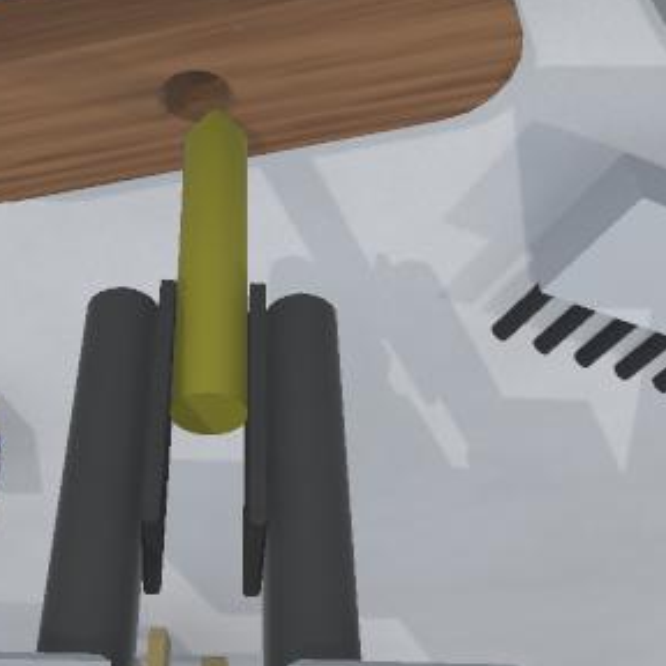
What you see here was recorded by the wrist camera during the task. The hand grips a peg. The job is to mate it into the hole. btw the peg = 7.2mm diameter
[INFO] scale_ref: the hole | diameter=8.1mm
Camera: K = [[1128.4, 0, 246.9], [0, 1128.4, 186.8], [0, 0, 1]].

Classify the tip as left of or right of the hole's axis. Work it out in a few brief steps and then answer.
Tip at [216, 118], hole at [196, 99]
Gap along the axis ≈ 0.2 mm
Pushed straight in, it lands at [216, 117]
Its miss has a component of 21.2 px right
Scale that way ≈ 8.56 px/mm
Offset = 21.2 / 8.56 = 2.5 mm
Answer: right

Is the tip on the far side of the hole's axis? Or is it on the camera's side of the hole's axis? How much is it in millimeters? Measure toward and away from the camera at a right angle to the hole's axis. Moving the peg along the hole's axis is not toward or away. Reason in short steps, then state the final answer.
Tip at [216, 118], hole at [196, 99]
Gap along the axis ≈ 0.2 mm
Pushed straight in, it lands at [216, 117]
Its miss has a component of 16.9 px away from the camera
Scale that way ≈ 6.38 px/mm
Offset = 16.9 / 6.38 = 2.6 mm
Answer: far side, 2.6 mm

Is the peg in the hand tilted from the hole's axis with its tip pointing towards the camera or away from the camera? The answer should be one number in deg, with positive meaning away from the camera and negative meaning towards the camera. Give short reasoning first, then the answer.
Tip at [216, 118]
30 mm back along its center line: [211, 323]
If it were straight, that would be at [209, 322]
The difference has a component of 0.1 px away from the camera
At about 6.15 px/mm, that's 0.1 / 6.15 = 0.0 mm
Its rear end leans asin(0.0 / 30) = 0° that way
Answer: 0

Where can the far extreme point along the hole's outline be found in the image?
[195, 125]

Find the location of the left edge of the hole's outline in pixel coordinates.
[161, 97]

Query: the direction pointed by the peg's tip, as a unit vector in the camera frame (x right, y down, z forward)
[0.00, -0.72, 0.70]

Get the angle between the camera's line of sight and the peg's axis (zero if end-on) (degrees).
42°
